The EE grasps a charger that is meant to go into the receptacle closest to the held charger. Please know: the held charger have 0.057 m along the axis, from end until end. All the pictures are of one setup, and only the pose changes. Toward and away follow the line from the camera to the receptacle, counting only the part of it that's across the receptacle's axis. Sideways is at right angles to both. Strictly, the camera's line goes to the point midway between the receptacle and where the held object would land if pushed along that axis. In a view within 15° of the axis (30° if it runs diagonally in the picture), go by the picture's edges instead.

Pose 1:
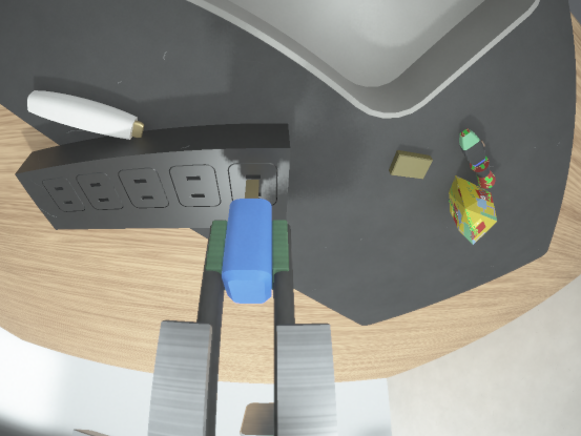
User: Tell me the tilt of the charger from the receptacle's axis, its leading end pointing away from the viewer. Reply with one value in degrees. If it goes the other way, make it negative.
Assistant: 0.0
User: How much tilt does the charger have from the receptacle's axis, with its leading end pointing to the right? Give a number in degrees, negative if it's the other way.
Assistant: 0.0
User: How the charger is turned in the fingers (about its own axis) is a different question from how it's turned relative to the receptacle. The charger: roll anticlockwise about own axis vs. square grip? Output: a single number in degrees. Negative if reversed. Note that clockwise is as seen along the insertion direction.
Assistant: 0.0
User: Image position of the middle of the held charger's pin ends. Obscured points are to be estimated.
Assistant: (253, 189)

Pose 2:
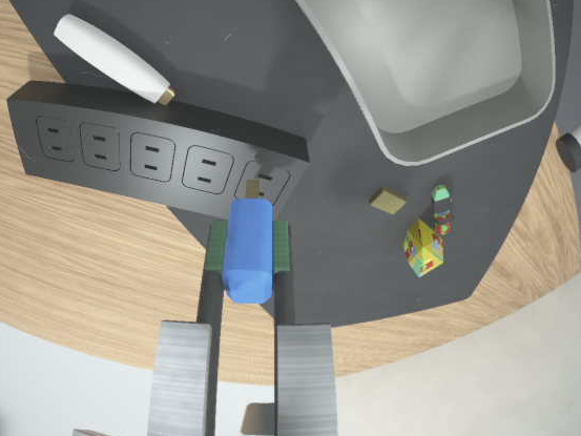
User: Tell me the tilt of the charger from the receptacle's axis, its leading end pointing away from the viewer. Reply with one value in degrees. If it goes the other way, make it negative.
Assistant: -0.1
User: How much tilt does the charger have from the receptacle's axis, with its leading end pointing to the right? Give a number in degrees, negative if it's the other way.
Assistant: 0.1
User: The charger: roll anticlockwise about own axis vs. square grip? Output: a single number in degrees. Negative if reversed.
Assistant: -1.3
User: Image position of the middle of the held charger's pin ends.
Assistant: (253, 189)

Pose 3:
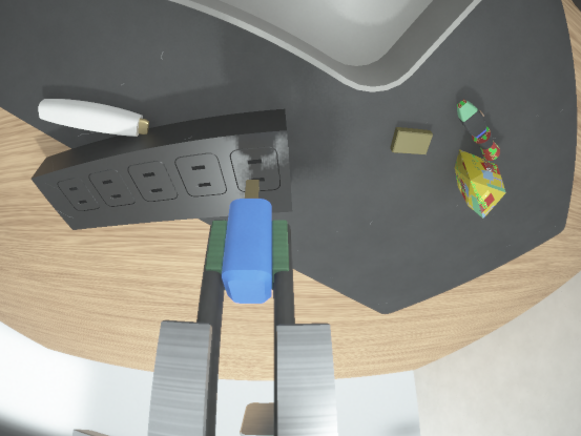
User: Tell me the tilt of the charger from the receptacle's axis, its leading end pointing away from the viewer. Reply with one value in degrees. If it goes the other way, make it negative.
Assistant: 0.0
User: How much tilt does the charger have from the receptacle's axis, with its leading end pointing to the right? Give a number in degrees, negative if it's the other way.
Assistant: 0.0
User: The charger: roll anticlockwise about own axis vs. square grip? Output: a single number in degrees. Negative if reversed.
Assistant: 0.0
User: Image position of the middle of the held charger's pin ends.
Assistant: (253, 189)

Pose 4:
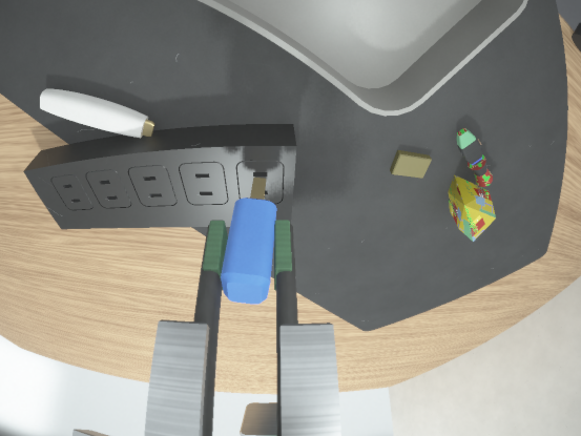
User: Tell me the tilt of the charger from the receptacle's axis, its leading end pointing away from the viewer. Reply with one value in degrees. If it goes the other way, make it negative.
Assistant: -6.1
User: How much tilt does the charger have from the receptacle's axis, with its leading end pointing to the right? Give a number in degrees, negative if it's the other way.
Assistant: 4.5
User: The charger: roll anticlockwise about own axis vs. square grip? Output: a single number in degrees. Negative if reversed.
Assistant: -5.0
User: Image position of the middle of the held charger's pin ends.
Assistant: (259, 187)

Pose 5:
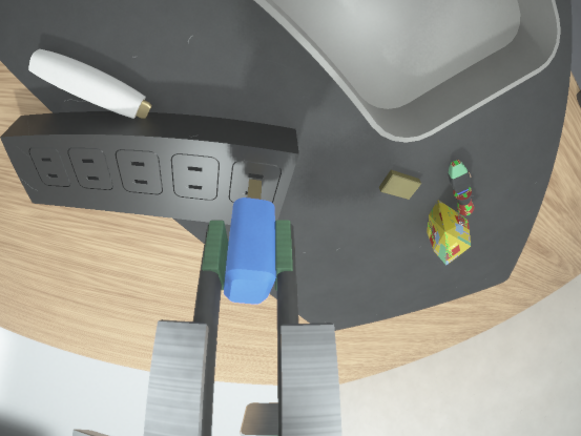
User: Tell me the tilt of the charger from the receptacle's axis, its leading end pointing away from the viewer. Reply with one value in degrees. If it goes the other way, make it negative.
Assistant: 0.2
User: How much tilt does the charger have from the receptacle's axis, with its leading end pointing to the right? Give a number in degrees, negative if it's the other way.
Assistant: 0.1
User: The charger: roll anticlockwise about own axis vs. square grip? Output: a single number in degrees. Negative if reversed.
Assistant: -10.8
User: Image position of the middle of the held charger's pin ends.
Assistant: (253, 189)

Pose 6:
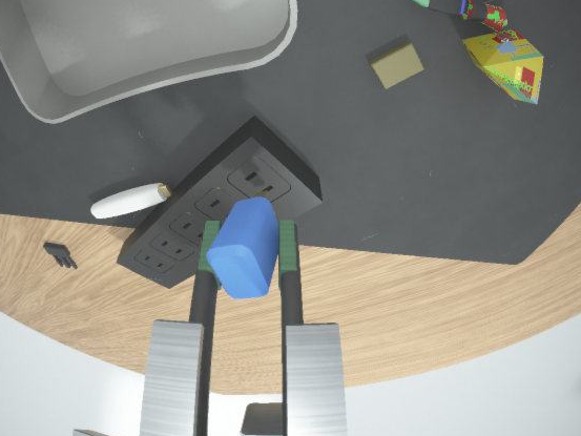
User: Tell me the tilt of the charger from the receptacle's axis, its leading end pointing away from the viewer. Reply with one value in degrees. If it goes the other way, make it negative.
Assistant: 14.8
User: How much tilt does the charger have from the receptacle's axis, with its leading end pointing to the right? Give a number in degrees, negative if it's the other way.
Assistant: 9.8
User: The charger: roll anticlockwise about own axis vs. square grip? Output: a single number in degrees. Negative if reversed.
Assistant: 18.5
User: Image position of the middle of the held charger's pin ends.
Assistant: (266, 203)

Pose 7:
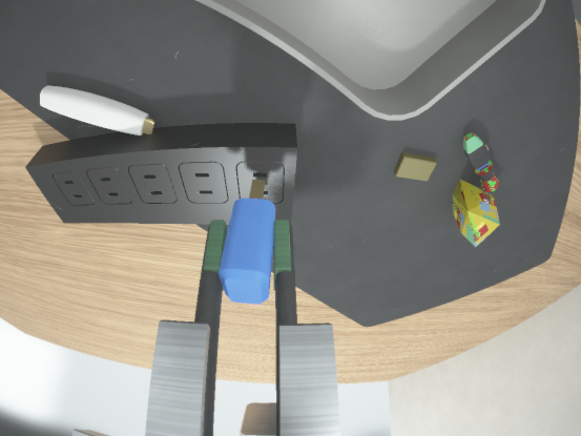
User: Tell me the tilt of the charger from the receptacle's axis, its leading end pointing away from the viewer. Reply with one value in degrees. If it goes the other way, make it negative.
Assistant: 0.0
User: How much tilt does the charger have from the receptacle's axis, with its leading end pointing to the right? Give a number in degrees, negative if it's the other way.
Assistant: 2.7
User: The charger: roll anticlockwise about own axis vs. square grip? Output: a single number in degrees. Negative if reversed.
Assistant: 0.0
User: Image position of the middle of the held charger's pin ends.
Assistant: (259, 189)

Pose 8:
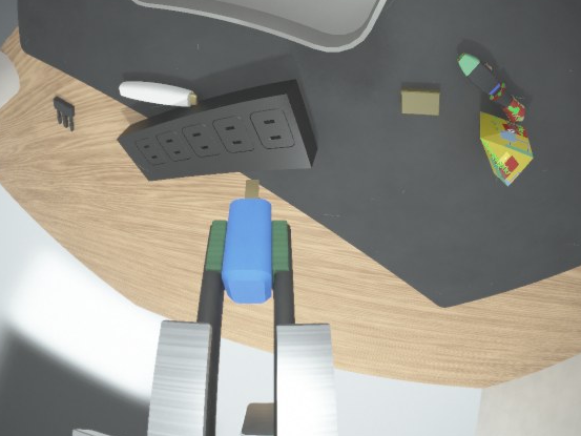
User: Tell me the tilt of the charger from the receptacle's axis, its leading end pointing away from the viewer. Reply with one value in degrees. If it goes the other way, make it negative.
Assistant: 10.7
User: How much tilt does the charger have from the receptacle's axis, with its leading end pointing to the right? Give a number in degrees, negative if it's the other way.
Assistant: -15.0
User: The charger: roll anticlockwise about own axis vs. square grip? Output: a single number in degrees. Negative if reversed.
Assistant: 0.0
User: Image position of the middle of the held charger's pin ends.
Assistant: (253, 189)
